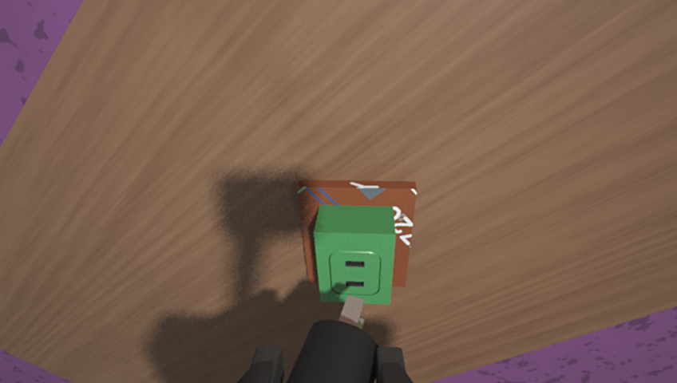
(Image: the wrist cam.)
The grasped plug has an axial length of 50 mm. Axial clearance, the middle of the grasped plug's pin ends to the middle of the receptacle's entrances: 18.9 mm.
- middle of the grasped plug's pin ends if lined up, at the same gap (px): (352, 310)
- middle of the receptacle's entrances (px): (354, 274)
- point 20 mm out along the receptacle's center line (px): (352, 313)
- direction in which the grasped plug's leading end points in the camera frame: [0.31, -0.56, 0.77]
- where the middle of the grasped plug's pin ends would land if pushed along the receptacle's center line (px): (357, 271)
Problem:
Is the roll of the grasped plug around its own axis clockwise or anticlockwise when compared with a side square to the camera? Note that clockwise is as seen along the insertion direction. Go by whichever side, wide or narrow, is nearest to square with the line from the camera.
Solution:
anticlockwise
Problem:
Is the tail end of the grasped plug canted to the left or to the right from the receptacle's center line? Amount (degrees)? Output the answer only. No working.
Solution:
left, 14 degrees
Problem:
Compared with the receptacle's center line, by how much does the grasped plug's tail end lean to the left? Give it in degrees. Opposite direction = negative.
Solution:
+14
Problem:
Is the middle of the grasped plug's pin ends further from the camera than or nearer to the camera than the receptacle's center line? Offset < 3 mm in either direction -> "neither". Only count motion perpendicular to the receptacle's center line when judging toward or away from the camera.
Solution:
neither
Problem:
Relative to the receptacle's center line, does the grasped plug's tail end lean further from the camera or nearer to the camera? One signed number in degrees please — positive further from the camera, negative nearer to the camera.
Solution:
+2
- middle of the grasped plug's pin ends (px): (356, 307)
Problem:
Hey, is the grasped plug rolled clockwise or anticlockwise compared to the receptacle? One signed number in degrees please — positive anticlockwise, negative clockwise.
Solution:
0
